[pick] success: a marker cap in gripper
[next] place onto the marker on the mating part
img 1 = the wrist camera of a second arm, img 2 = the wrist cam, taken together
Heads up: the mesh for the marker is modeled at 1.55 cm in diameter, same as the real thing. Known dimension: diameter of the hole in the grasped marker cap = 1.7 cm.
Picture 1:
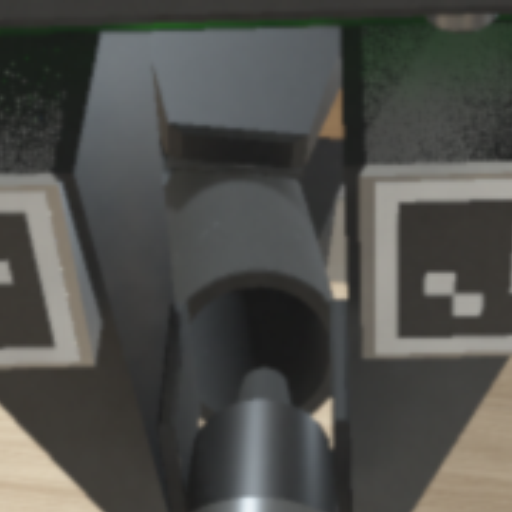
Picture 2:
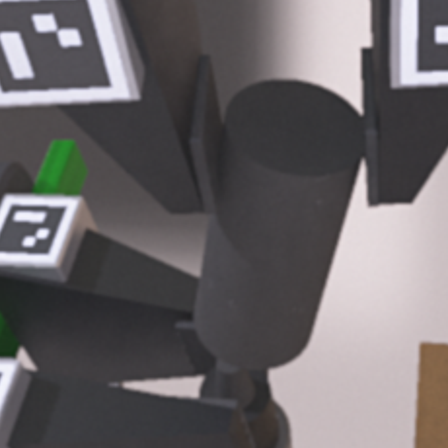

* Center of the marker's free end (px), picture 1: (264, 386)
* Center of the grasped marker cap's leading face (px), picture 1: (256, 355)
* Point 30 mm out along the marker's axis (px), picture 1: (269, 233)
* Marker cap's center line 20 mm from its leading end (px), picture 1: (244, 287)
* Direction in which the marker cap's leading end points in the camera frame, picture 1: [0.13, 0.50, -0.85]
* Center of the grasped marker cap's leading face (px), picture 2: (253, 321)
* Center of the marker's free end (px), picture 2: (229, 362)
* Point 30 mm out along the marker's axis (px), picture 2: (212, 265)
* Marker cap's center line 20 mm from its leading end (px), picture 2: (270, 245)
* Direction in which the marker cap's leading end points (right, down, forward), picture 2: [-0.18, 0.71, 0.68]
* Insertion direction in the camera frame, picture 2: [0.03, 0.66, 0.75]
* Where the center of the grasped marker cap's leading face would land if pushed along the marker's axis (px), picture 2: (258, 358)
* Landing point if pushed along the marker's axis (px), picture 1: (254, 425)
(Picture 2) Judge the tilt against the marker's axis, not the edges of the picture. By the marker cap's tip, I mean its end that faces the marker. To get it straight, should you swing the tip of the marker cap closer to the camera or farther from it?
farther
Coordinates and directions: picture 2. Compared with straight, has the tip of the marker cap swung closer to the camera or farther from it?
closer
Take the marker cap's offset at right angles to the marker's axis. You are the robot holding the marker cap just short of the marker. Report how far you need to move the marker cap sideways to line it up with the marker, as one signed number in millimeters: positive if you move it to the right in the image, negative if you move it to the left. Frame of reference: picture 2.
-5 mm
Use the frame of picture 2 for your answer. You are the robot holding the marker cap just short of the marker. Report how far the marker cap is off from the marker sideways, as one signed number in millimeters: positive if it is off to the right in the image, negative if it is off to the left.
+5 mm
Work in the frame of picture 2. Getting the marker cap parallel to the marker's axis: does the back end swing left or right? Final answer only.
Left
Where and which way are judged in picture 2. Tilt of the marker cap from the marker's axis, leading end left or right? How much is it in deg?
12 degrees left
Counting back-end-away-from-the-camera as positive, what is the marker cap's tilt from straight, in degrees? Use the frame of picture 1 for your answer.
12 degrees
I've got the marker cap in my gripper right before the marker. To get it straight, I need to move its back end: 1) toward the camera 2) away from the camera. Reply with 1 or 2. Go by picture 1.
1
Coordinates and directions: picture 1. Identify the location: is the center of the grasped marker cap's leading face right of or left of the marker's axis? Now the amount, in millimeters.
1 mm left
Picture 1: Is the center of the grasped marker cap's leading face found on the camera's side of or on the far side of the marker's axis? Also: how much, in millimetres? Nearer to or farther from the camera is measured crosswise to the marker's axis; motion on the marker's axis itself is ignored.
5 mm to the far side
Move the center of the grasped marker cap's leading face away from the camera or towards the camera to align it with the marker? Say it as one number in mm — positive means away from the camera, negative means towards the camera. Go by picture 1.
-5
